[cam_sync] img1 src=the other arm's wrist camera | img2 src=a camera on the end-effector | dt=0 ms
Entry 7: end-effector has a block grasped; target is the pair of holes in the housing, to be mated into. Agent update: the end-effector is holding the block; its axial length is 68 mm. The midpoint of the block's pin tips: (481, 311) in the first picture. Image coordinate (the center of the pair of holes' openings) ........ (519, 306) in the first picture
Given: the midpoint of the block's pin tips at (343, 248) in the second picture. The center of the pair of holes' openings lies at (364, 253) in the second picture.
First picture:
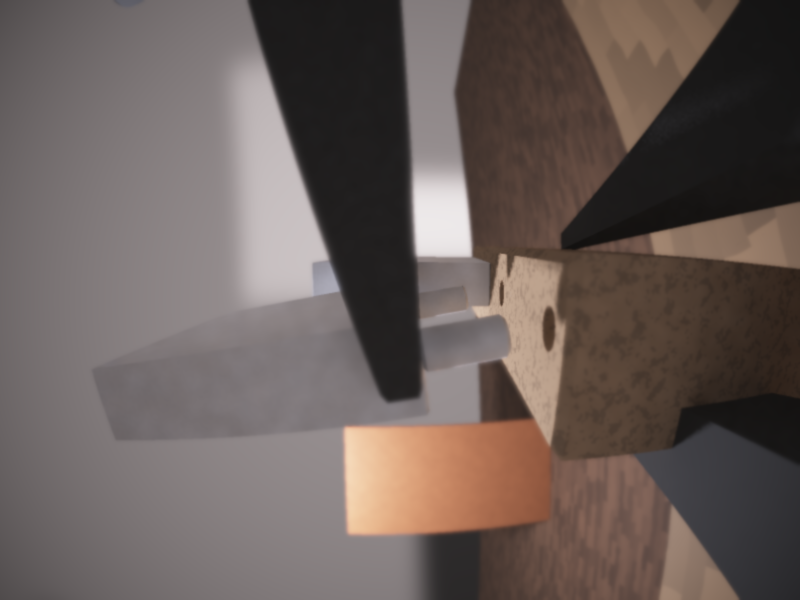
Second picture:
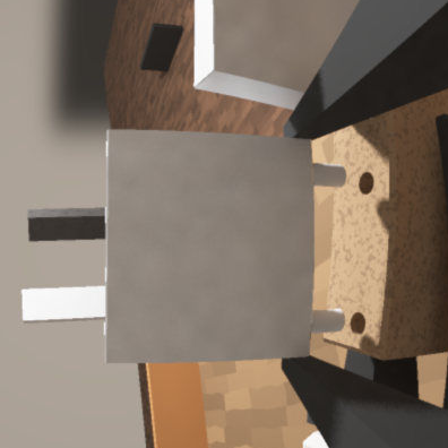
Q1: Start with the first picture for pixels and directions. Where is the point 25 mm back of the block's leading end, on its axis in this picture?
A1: (358, 333)
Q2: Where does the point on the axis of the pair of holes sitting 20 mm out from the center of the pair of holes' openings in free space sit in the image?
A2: (419, 304)
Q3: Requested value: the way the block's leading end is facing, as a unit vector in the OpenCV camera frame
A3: [0.98, -0.17, -0.05]
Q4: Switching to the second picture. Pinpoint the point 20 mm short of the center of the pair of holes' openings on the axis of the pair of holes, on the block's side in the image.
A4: (313, 248)
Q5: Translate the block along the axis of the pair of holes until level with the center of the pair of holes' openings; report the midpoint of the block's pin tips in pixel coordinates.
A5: (361, 250)
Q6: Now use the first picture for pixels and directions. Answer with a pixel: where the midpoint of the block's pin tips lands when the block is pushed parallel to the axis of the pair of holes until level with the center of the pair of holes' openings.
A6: (517, 311)
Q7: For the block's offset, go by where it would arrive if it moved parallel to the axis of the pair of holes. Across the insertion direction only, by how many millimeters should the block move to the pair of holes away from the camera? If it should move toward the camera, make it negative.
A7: -1 mm
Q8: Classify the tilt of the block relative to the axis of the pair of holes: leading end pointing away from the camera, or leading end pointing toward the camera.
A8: away
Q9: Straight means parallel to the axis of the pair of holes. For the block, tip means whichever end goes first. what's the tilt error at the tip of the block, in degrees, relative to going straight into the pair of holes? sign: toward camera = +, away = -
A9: -2.0°
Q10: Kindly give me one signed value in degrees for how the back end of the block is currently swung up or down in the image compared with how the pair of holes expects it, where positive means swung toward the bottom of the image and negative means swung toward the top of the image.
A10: +10.8°
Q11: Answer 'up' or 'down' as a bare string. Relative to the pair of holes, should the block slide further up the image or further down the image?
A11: up
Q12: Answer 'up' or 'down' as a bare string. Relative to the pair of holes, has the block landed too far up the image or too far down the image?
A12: down
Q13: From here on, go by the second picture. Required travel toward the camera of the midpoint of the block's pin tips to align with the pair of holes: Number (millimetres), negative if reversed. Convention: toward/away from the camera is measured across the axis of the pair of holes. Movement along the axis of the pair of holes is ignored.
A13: 1
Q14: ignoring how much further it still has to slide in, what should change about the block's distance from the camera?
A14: make it closer
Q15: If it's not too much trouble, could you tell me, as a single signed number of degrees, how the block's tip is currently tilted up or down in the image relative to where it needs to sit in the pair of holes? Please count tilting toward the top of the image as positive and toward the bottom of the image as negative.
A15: +4.2°
